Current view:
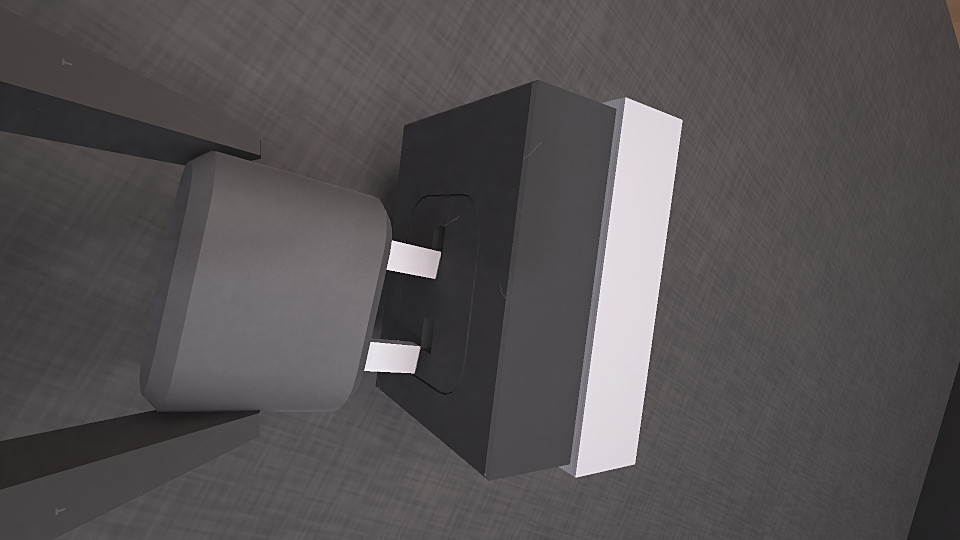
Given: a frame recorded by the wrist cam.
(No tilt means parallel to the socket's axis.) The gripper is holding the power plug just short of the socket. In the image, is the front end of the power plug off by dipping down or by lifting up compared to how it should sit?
down
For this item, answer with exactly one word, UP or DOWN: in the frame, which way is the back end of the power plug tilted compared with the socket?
UP
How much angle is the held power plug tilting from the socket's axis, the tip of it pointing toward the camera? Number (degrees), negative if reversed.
-5
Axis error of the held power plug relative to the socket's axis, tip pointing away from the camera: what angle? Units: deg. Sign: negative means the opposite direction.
5
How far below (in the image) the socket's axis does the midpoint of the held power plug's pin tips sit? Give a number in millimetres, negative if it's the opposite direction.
5
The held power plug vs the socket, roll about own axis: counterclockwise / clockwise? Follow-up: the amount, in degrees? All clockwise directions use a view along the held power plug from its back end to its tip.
1° clockwise
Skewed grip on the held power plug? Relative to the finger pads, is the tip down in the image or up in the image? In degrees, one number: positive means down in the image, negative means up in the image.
9
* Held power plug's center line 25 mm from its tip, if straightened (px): (315, 308)
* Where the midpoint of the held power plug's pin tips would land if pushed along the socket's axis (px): (431, 311)
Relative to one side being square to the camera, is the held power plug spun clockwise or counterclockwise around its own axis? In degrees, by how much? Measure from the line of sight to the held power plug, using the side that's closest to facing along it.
7° clockwise
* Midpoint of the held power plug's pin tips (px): (425, 311)
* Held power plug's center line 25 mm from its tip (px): (319, 296)
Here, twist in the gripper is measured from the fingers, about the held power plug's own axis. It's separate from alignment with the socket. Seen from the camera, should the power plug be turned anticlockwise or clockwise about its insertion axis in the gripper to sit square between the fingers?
Anticlockwise
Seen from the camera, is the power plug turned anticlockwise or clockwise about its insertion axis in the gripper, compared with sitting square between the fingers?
Clockwise
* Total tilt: 7°
